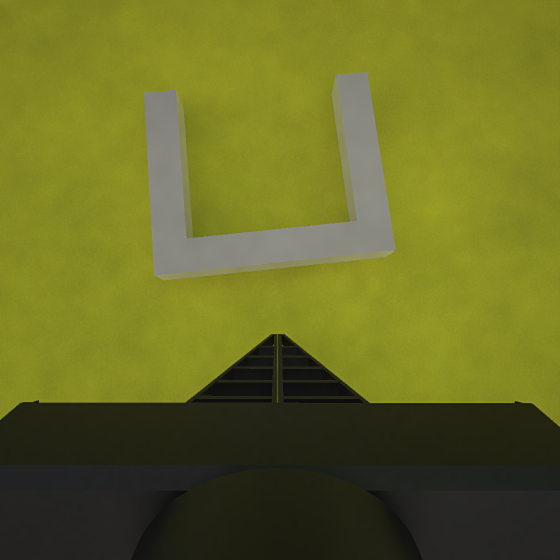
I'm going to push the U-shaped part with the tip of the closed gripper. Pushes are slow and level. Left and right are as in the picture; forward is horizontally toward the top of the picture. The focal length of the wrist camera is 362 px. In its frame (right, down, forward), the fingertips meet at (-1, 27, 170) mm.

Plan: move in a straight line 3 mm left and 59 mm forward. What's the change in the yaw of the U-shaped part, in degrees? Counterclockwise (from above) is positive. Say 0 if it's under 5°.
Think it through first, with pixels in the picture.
The push goes from (277, 338) to (271, 216).
In the picture, it goes mostly up.
The center of mass is at (268, 197).
The push's line passes through the center of mass.
Pushing up, through the center of mass, slides it with almost no turn.
Answer: 0
